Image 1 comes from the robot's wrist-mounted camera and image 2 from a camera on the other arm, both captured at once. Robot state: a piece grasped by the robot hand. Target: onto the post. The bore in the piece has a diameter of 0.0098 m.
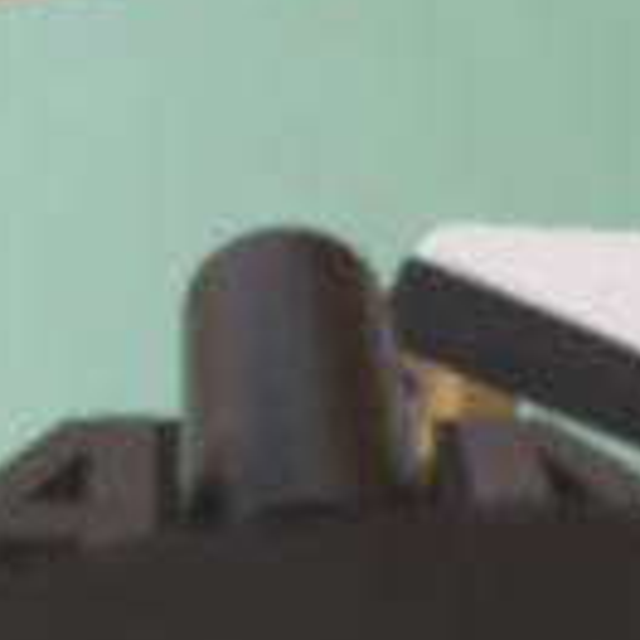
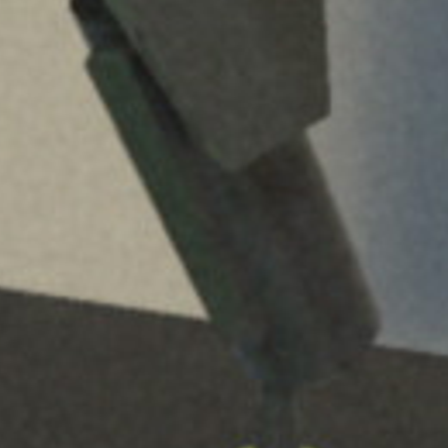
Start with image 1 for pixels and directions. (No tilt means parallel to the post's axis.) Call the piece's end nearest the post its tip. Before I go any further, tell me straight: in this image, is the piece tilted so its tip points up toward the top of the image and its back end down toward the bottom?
Yes
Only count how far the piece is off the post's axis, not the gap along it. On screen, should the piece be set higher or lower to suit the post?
lower
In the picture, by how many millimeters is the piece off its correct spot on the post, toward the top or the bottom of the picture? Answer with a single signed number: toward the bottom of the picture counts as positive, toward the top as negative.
-3.1 mm
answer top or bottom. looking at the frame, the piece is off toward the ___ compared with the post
top
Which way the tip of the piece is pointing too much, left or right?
It points too much to the left.
